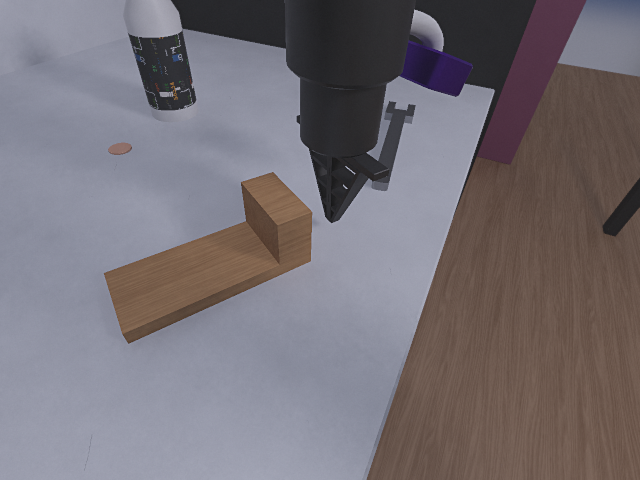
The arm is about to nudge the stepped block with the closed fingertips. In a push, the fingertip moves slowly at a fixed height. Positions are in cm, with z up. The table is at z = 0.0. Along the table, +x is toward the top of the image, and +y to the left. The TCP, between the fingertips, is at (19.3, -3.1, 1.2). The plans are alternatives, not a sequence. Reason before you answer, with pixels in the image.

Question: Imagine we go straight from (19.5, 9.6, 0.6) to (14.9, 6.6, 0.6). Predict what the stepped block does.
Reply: Center of mass: (239, 246)
Path: (184, 218) to (207, 257)
Looking along the push, its line passes 2.3 cm right of the center of mass.
Pushing on the right turns it counterclockwise.
Answer: It slides, and turns counterclockwise by about 20° (seen from above).

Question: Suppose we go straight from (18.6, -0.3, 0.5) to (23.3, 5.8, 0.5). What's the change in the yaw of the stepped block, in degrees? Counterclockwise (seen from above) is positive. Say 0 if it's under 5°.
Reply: Center of mass: (239, 246)
Path: (299, 228) to (236, 194)
Looking along the push, its line passes 5.4 cm right of the center of mass.
Pushing on the right turns it counterclockwise.
Answer: 15

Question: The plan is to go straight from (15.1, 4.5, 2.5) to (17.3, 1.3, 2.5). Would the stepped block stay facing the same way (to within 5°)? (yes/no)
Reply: Center of mass: (239, 246)
Path: (233, 239) to (277, 221)
The line of the push goes through the center of mass.
That leaves almost no lever to turn it.
Answer: yes

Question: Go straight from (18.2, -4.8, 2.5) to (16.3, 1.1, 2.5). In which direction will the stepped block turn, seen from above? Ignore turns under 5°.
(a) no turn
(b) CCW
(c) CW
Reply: Center of mass: (239, 246)
Path: (354, 215) to (280, 229)
The line of the push goes through the center of mass.
That leaves almost no lever to turn it.
Answer: a

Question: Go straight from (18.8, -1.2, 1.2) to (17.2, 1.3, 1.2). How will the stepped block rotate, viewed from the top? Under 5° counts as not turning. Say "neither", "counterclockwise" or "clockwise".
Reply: Center of mass: (239, 246)
Path: (310, 221) to (279, 233)
The line of the push goes through the center of mass.
That leaves almost no lever to turn it.
Answer: neither
